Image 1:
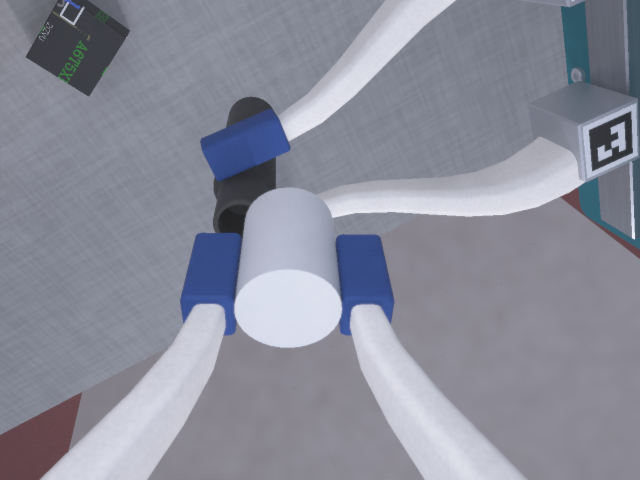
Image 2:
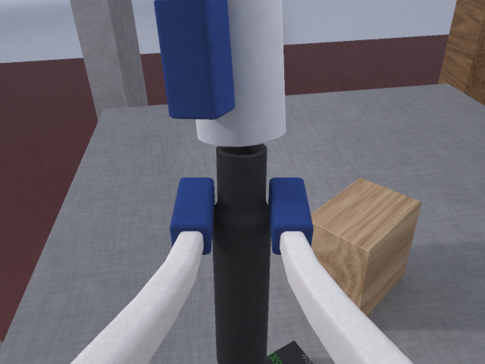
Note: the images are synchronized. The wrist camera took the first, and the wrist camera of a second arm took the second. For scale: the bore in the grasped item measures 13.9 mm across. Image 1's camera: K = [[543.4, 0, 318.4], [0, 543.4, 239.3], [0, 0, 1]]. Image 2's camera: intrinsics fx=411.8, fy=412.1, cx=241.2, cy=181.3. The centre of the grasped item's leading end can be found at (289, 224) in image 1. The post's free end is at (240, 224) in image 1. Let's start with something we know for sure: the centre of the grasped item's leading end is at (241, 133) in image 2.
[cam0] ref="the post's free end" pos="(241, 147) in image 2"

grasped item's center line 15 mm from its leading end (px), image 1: (288, 270)
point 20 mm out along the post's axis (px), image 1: (234, 277)
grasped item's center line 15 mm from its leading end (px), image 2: (236, 58)
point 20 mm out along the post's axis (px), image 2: (241, 61)
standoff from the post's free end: 7.1 mm
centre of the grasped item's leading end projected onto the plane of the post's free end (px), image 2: (241, 165)
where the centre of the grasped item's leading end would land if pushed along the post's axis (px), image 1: (288, 208)
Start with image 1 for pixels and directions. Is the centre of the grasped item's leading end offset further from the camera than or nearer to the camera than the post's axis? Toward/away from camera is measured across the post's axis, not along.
nearer
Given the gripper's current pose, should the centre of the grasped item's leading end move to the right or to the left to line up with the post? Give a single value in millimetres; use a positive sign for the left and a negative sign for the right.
10.3
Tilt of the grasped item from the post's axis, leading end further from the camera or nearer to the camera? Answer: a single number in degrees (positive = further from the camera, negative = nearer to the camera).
-4.9
